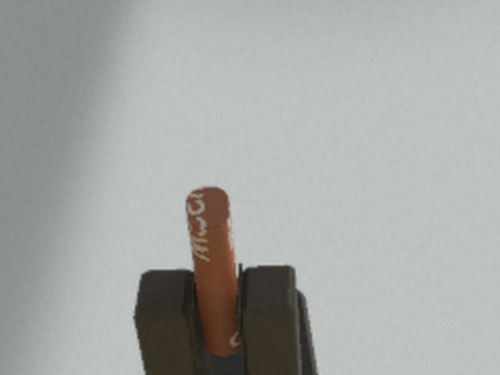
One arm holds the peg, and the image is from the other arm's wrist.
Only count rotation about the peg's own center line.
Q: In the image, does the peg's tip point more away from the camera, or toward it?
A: Toward
